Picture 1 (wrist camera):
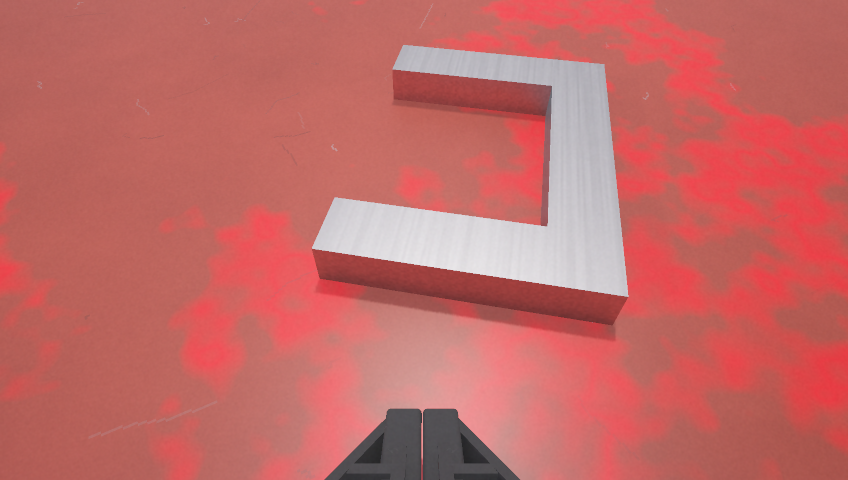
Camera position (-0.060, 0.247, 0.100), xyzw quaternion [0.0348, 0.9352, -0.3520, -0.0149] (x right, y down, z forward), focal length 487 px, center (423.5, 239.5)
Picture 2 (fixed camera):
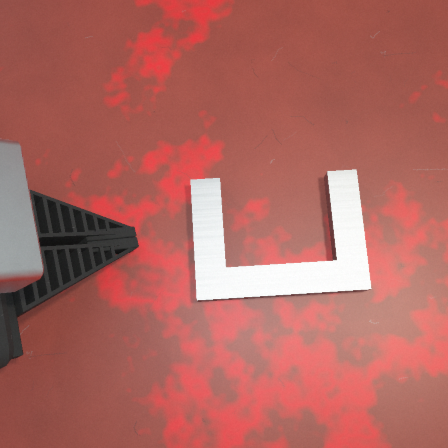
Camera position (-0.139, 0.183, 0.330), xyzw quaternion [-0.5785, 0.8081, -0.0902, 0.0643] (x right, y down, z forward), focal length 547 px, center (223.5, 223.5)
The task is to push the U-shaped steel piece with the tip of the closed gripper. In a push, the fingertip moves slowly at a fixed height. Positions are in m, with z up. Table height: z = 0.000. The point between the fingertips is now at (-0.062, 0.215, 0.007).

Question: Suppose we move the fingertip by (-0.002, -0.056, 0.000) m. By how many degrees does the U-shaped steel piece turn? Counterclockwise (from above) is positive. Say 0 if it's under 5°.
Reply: -9

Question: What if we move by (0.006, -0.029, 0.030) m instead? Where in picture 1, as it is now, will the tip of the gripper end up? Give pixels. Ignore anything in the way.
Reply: (379, 217)

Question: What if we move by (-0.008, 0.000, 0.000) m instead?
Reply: (466, 435)

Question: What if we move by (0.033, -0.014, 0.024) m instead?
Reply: (215, 320)
